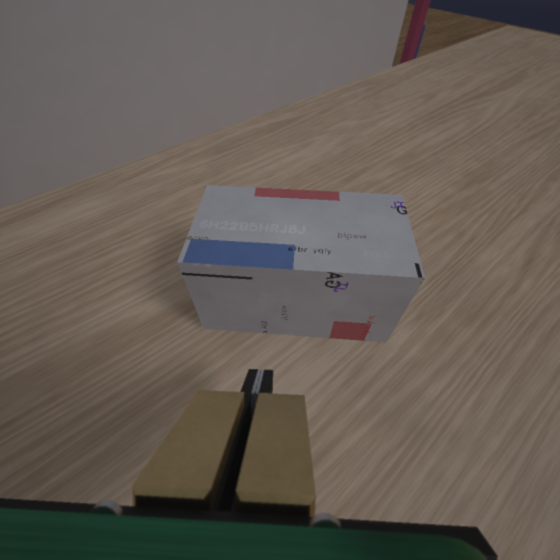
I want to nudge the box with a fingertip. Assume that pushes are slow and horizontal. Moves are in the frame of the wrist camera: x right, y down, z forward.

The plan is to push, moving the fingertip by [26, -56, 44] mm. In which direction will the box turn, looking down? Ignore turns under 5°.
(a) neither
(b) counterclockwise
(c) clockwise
b

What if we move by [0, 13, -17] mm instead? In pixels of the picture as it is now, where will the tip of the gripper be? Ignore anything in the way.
[257, 443]

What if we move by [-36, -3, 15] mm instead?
[184, 372]

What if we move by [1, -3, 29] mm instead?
[266, 363]

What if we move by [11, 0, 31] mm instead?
[285, 367]

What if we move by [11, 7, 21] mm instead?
[285, 387]

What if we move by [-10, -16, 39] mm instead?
[246, 334]
